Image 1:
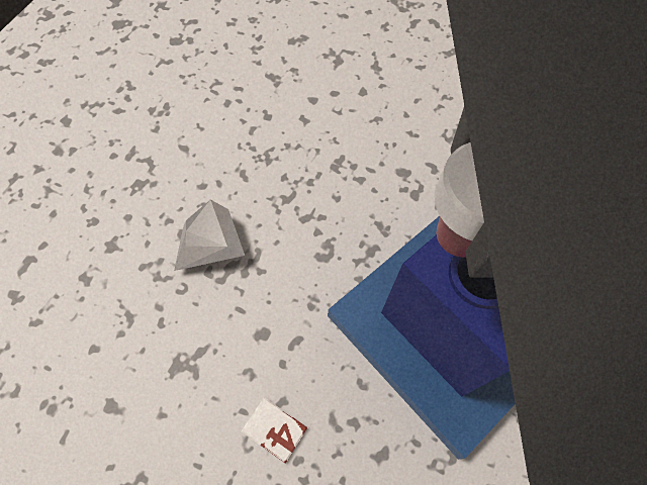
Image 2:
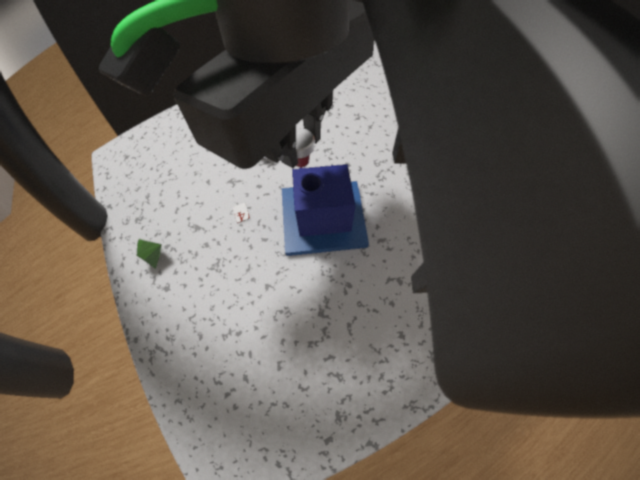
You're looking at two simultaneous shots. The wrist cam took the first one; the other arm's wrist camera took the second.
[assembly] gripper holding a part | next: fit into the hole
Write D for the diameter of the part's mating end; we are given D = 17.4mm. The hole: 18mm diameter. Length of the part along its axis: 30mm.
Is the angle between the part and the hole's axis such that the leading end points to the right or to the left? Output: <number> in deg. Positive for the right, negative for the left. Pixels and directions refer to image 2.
0.0
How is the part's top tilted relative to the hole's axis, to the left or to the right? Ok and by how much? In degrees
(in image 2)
0.0 degrees
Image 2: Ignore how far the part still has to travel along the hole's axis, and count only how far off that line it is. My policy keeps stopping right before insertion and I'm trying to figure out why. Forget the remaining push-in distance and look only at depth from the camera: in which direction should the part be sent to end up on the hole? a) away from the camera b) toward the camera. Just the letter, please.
b
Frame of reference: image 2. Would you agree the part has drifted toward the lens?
No
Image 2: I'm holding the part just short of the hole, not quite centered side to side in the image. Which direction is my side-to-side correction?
Rightward.
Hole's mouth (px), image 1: (485, 272)
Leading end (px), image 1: (460, 235)
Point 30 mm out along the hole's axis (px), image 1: (521, 230)
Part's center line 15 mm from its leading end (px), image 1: (475, 210)
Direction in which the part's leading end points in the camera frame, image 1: [-0.03, 0.43, 0.90]
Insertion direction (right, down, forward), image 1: [-0.03, 0.43, 0.90]
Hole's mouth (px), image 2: (310, 183)
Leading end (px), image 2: (301, 161)
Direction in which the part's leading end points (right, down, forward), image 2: [0.02, 0.42, 0.91]
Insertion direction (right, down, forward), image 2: [0.02, 0.42, 0.91]
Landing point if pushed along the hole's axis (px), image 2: (302, 173)
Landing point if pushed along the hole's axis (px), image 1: (445, 259)
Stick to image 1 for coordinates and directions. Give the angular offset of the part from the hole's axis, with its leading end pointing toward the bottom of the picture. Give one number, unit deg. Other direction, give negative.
0.0
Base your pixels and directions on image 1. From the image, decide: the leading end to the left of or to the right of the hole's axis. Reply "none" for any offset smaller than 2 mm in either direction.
Left
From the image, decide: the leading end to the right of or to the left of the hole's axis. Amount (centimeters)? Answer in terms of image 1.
Left, 1.25 cm
